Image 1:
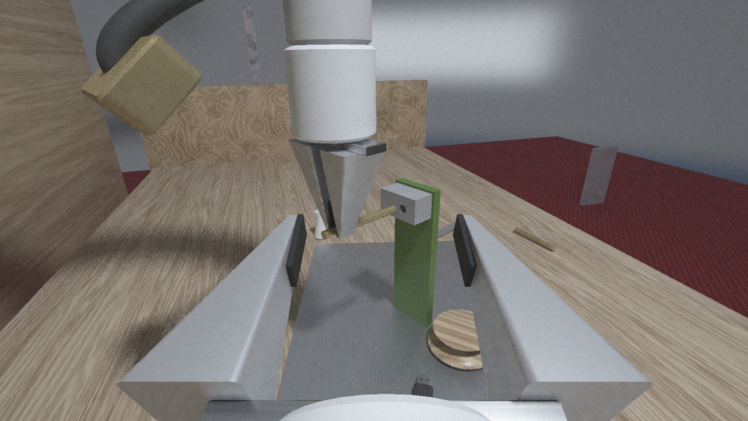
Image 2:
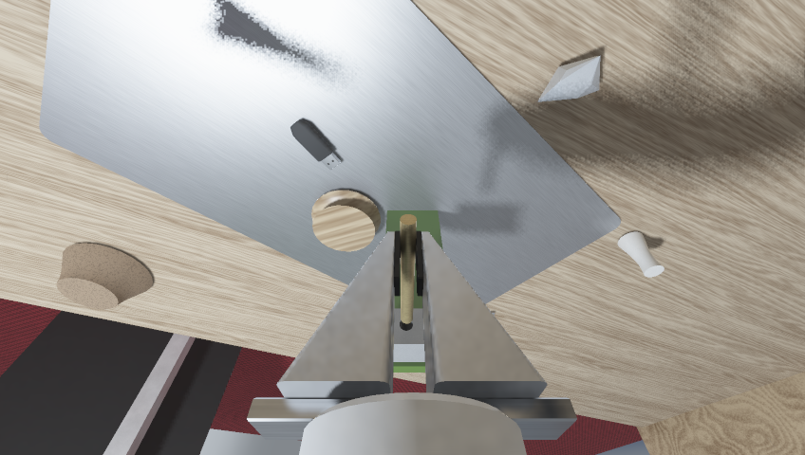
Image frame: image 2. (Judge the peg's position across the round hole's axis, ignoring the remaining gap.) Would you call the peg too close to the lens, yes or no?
Yes
